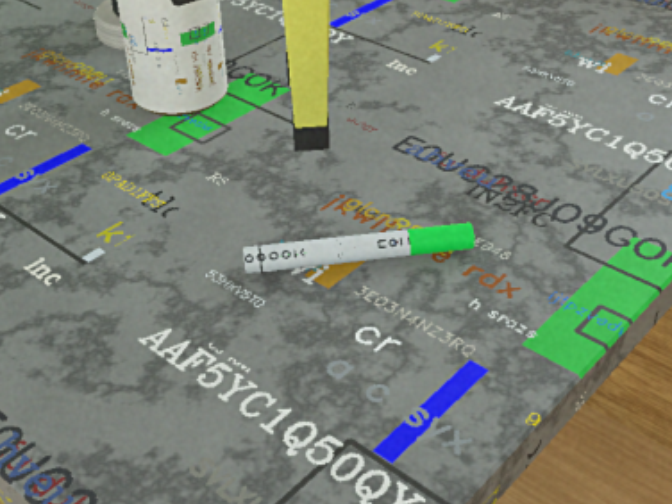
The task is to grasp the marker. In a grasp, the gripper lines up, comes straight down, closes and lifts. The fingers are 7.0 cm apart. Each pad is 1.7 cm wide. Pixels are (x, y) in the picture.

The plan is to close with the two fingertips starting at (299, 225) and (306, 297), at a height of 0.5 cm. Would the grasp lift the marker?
Yes
